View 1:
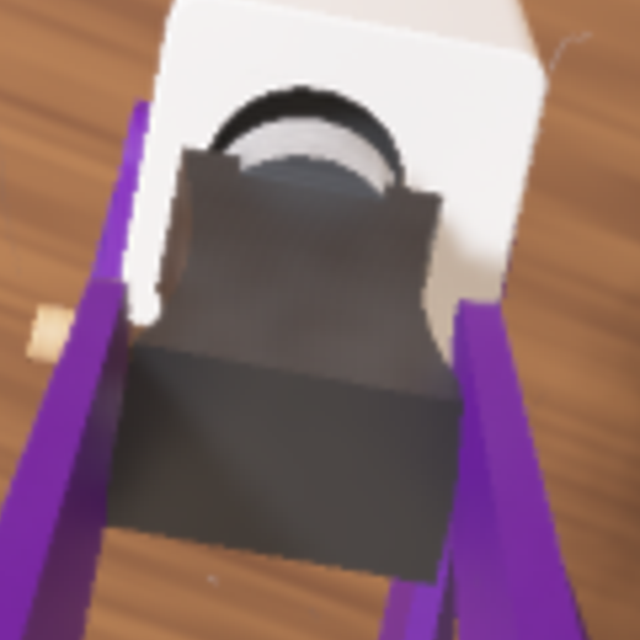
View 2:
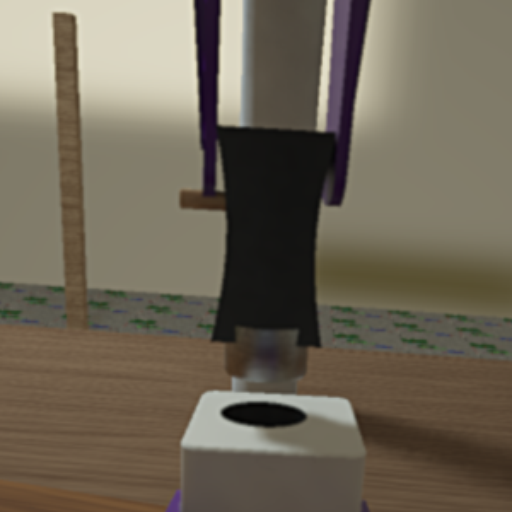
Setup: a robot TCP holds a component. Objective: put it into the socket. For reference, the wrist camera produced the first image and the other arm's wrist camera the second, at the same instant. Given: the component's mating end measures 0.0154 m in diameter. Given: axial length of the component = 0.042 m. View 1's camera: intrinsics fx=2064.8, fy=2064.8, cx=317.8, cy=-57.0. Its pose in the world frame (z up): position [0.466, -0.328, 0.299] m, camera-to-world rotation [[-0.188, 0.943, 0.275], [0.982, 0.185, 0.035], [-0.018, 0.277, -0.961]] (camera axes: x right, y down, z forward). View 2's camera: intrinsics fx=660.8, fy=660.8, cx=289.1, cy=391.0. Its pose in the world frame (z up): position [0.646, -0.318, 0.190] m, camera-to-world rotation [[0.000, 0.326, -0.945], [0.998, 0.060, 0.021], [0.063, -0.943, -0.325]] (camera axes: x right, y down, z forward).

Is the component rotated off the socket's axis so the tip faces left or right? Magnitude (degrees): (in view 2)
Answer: 0 deg
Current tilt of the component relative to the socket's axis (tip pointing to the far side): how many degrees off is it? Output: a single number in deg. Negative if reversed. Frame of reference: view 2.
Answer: 0
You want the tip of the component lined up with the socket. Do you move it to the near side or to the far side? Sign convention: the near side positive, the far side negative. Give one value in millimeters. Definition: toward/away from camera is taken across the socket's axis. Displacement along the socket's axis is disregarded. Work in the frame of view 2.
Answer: 0.5
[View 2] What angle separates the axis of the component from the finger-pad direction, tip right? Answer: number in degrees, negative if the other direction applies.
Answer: 0
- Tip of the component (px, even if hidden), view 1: [301, 212]
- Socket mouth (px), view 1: [303, 184]
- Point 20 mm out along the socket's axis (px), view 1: [297, 279]
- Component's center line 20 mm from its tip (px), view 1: [294, 314]
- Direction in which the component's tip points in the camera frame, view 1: [0.01, -0.21, 0.98]
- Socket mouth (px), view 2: [263, 413]
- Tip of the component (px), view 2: [265, 372]
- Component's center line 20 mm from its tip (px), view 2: [270, 263]
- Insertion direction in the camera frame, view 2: [-0.06, 0.96, 0.27]
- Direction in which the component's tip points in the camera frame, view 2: [-0.06, 0.96, 0.26]
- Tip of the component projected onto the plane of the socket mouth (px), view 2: [263, 412]
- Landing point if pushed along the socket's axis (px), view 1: [303, 178]
